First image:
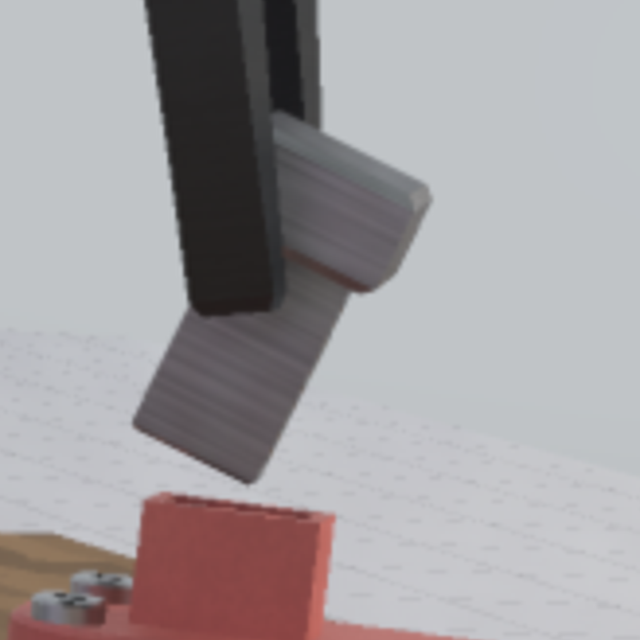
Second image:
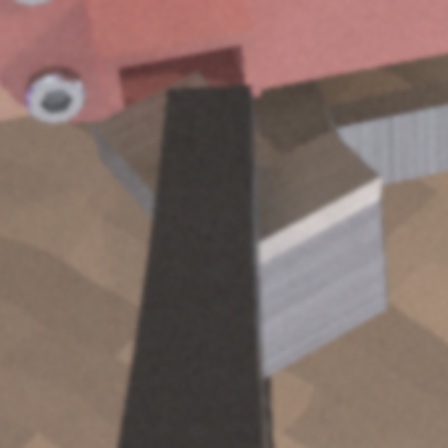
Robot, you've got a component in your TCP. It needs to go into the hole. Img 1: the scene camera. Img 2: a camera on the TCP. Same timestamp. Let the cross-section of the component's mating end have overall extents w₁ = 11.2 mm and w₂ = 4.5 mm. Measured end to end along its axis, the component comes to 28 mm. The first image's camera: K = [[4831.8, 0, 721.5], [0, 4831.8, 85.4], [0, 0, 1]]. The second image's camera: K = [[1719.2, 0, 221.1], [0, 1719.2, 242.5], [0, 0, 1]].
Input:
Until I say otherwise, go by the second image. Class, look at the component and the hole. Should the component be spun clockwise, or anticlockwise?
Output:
clockwise
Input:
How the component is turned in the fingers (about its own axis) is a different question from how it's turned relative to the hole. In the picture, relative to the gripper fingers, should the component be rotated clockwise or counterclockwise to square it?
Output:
It should be rotated clockwise.
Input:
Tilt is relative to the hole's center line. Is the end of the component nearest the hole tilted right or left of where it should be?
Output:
left
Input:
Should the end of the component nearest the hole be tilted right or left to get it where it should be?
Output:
right
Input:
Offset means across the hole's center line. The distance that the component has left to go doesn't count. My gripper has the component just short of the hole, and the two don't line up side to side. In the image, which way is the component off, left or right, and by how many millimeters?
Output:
Left, 4.3 mm
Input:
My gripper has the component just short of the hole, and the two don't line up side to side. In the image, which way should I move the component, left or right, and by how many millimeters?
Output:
Right, 4.3 mm
